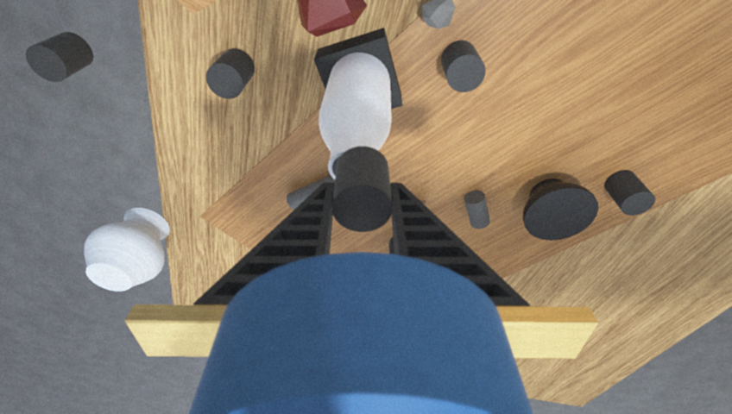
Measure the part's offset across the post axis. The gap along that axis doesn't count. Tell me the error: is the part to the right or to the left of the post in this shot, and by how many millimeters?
To the right, 6 millimeters

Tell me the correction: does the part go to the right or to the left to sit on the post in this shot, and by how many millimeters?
To the left, 6 millimeters

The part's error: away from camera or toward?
Toward the camera.

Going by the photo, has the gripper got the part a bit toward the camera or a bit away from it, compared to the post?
A bit toward the camera, 1 mm.

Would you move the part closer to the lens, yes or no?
No

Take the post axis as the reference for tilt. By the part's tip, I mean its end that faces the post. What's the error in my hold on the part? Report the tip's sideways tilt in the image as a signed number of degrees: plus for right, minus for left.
-2°

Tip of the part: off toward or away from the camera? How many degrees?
Away, 2°

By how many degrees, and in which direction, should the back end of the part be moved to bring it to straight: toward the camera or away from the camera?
2°, away from the camera
